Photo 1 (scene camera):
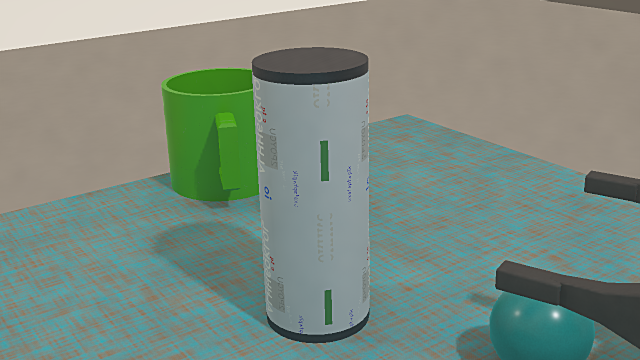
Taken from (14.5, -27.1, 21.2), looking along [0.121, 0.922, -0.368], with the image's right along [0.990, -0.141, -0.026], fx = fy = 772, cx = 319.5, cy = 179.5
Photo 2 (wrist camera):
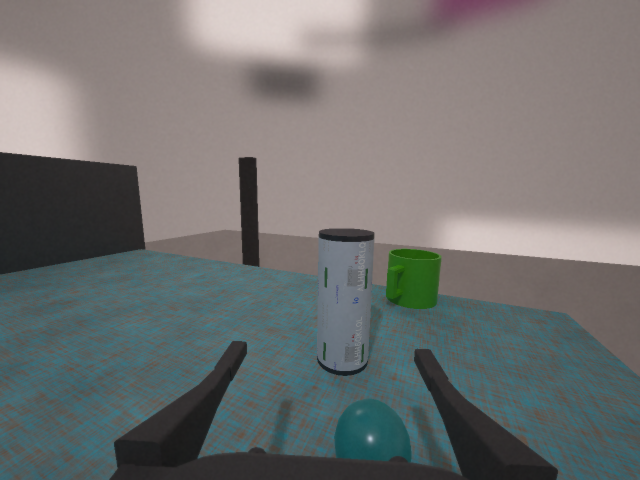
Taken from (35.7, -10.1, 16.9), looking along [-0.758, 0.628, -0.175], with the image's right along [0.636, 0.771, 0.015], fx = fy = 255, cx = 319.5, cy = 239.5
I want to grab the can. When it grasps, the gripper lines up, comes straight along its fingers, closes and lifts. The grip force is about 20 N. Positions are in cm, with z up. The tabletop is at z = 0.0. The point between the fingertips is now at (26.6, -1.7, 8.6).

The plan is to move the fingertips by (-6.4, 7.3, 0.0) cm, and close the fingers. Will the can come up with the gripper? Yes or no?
No

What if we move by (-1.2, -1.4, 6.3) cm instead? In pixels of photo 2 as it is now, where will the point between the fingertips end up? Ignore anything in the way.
(294, 234)

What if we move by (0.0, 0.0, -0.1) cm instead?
(329, 353)
